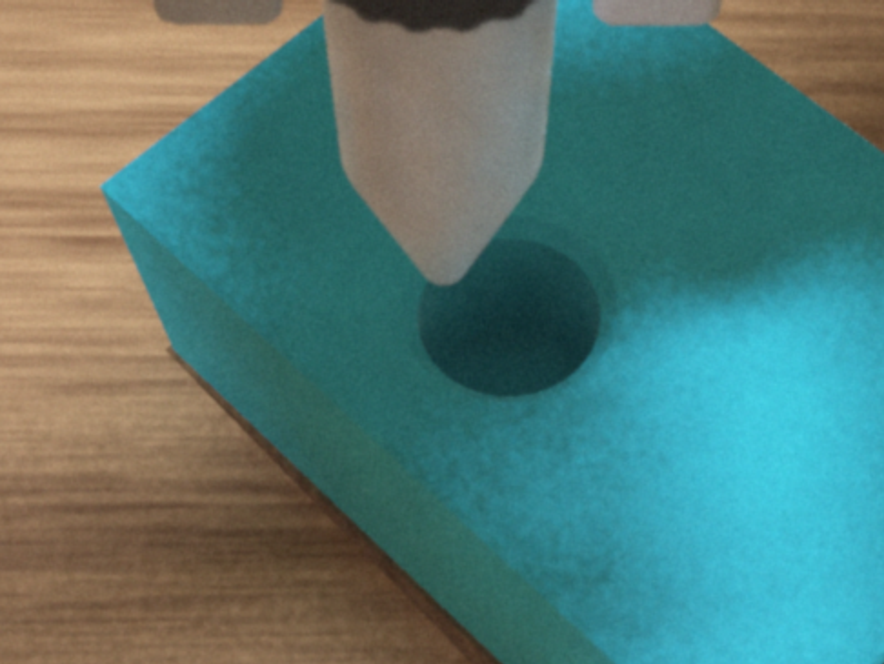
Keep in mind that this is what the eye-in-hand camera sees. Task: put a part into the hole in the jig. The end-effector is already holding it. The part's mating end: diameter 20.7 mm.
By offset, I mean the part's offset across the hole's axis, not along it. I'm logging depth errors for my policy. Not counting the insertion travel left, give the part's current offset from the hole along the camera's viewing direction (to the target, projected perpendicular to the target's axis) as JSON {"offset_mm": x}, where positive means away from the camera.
{"offset_mm": -2.1}
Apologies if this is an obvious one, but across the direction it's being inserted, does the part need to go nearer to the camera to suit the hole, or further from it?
further
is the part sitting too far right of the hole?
no
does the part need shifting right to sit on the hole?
yes
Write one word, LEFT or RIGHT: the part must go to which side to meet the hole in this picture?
RIGHT
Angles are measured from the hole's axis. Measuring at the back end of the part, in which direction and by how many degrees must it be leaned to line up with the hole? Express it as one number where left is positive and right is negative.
+2°
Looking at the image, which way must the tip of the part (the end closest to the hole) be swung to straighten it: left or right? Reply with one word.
right
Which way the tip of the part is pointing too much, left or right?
It points too much to the left.
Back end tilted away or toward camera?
away
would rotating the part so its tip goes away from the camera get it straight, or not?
yes
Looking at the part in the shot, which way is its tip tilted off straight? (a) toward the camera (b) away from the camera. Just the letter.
a
